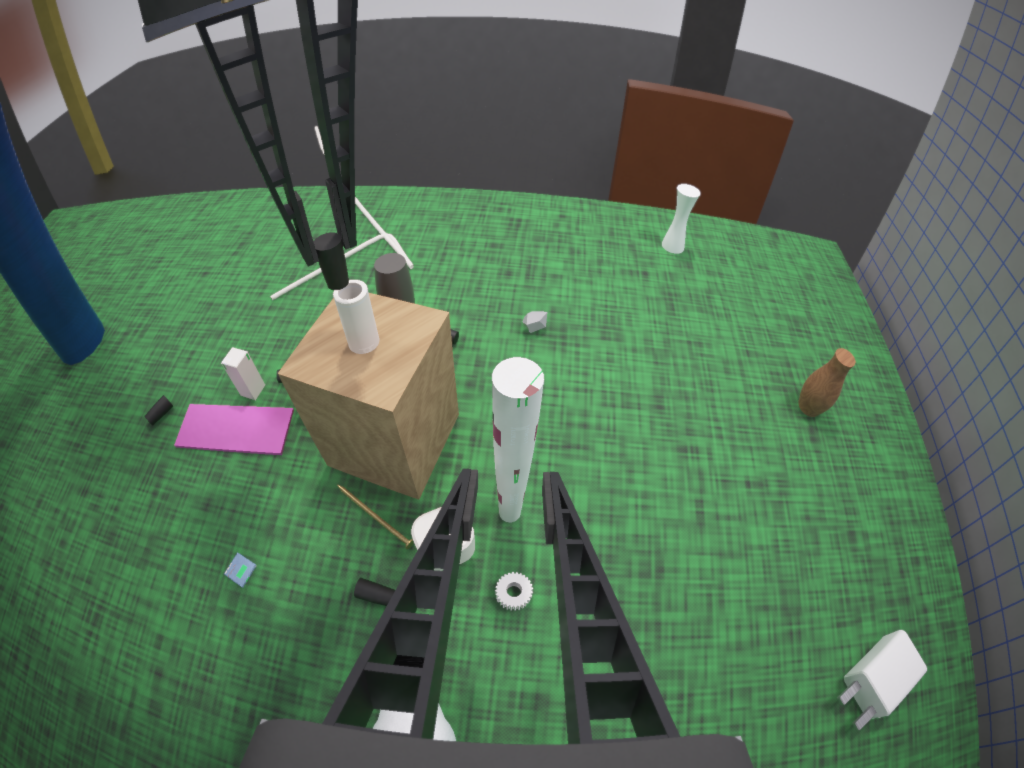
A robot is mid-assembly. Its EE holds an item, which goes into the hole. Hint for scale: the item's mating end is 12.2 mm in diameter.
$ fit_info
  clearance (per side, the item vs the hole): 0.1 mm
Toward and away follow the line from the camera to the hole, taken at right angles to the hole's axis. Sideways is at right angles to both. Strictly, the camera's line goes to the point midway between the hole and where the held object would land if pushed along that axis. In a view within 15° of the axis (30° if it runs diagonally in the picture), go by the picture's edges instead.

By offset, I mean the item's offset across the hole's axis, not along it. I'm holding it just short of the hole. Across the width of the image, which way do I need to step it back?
To the right.
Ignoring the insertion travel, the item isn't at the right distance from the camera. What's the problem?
It's too close to the camera.
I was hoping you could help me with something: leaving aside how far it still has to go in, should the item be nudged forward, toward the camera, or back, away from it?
back
